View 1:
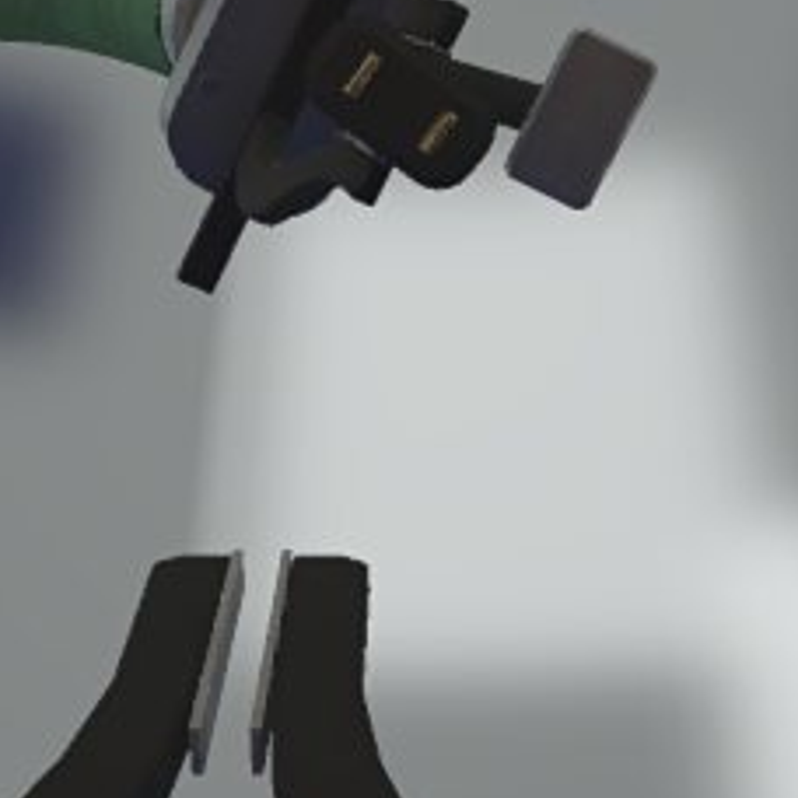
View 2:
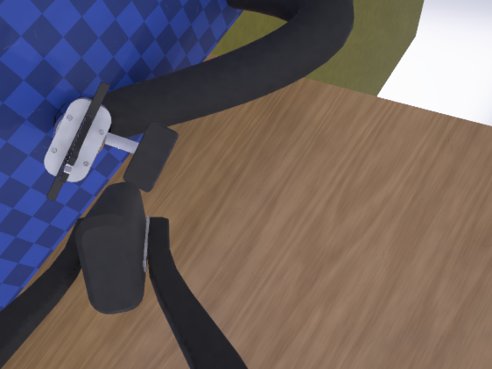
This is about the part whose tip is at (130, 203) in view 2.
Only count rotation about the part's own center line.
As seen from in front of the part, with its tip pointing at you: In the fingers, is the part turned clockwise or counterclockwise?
Clockwise
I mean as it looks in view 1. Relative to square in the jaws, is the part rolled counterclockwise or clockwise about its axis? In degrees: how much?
10.8° clockwise
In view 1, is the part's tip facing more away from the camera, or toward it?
Toward
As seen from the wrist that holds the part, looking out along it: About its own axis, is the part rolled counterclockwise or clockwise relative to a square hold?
Counterclockwise
